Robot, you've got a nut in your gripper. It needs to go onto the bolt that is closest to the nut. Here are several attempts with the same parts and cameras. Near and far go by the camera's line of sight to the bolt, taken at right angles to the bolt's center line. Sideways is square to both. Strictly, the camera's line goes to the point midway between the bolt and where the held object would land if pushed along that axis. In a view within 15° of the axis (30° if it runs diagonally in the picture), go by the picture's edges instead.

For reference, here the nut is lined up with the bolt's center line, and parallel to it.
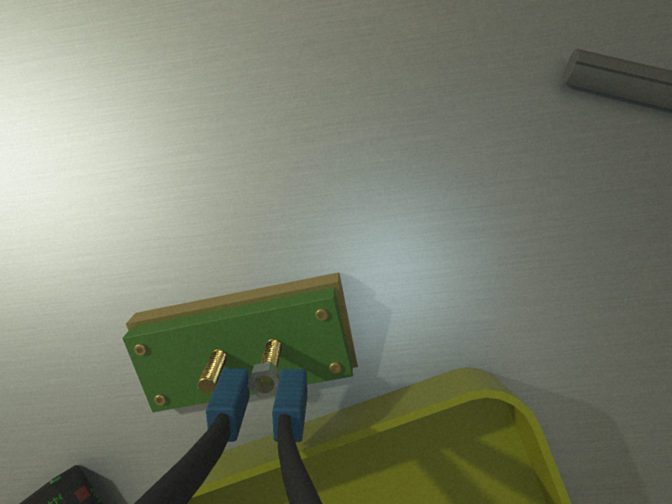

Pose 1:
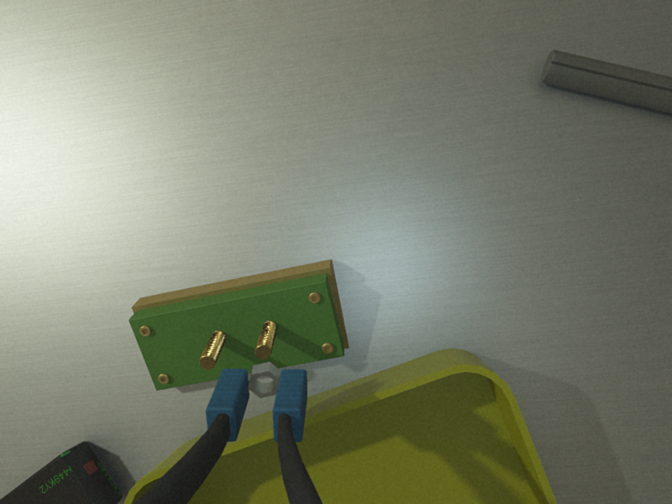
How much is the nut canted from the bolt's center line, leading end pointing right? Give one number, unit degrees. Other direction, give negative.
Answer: -4.9
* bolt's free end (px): [262, 352]
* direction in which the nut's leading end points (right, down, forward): [-0.05, -0.39, 0.92]

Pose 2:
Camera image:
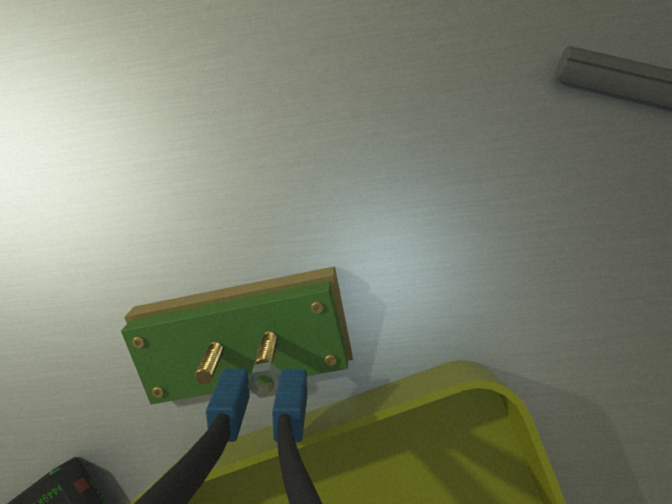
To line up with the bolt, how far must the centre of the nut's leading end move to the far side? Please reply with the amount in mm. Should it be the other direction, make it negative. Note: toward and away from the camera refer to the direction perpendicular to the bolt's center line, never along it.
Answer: -0.7
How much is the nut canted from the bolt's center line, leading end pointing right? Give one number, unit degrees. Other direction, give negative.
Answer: 0.0
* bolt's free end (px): [262, 366]
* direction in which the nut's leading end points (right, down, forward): [0.02, -0.33, 0.94]

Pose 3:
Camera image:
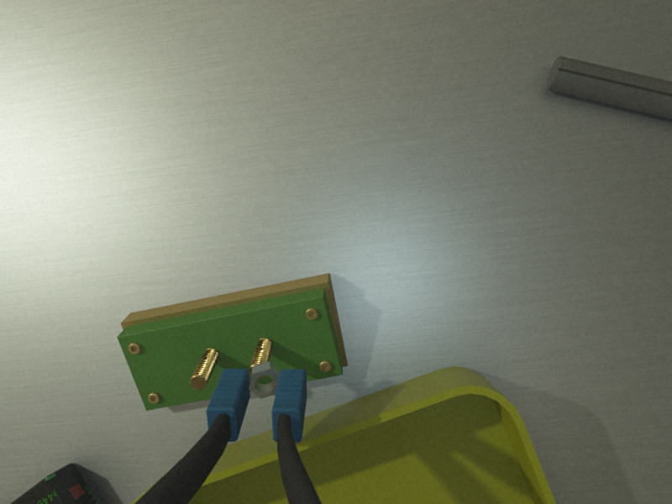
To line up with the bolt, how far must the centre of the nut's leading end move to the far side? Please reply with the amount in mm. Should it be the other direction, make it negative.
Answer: 2.1
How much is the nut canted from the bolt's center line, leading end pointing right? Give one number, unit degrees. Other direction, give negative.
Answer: -10.0
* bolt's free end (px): [257, 372]
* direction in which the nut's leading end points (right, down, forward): [-0.17, -0.30, 0.94]

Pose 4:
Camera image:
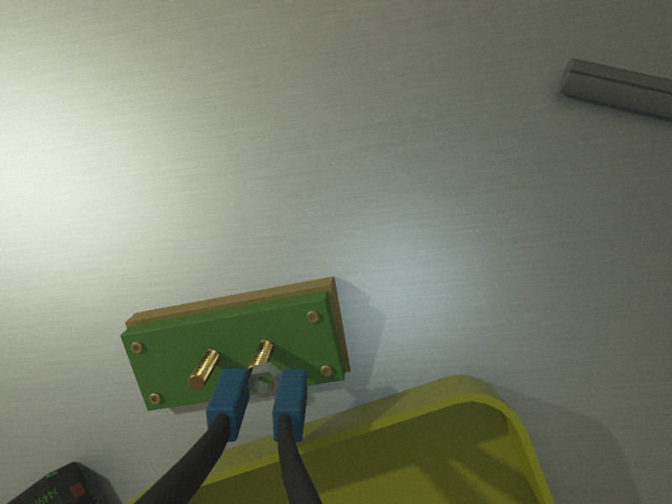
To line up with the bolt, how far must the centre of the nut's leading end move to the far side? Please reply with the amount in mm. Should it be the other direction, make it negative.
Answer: 2.3
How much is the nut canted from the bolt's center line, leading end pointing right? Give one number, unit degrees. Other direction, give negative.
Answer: -5.1
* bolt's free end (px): [255, 373]
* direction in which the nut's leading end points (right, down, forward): [0.03, -0.42, 0.91]
